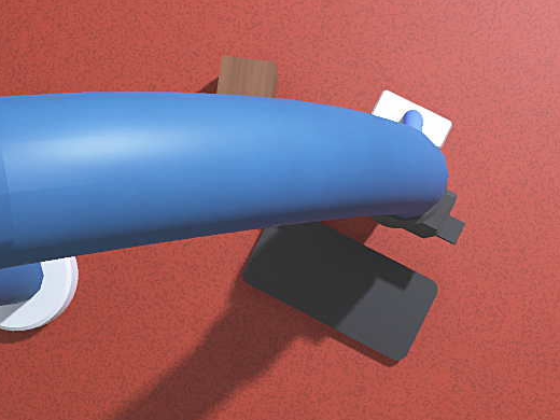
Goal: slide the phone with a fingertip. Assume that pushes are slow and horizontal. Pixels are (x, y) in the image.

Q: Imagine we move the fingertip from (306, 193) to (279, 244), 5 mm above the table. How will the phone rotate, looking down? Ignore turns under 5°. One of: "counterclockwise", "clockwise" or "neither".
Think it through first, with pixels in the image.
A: In the image, it goes mostly down.
The center of mass is at (339, 281).
The push's line passes left of the center of mass.
Pushing down, left of the center of mass, turns it counterclockwise.
Answer: counterclockwise
